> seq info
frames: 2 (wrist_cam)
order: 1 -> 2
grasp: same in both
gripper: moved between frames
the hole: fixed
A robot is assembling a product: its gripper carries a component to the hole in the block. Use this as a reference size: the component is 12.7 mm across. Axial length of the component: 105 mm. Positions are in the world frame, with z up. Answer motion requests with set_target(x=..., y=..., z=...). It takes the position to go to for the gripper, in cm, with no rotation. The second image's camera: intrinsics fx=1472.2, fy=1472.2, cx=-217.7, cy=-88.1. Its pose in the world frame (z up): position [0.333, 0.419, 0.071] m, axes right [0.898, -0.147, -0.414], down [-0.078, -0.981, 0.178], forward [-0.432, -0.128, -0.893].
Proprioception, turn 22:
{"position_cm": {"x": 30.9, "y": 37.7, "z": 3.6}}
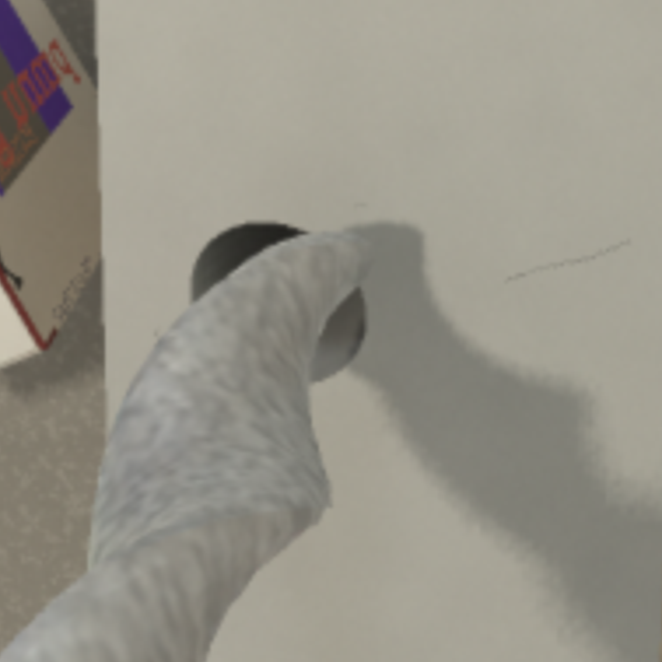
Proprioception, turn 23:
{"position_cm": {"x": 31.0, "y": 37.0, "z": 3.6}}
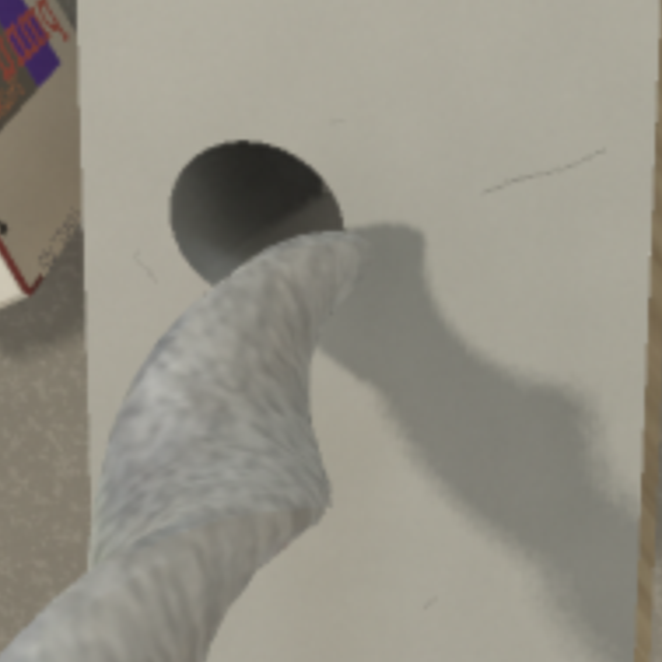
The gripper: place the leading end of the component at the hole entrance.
set_target(x=30.6, y=37.1, z=2.8)
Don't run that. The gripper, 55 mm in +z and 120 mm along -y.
set_target(x=31.0, y=25.0, z=9.1)
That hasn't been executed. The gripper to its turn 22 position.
set_target(x=30.9, y=37.7, z=3.6)
